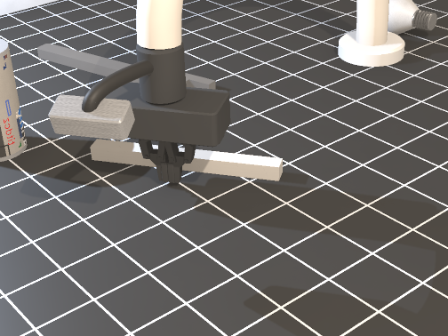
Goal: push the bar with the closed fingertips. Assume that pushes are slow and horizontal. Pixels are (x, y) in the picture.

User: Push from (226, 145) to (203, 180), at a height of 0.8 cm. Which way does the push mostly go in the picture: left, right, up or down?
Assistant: down

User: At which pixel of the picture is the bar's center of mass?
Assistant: (184, 159)

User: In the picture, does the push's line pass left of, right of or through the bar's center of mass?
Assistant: Right of it

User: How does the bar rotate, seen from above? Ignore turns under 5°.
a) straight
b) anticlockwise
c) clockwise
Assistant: c
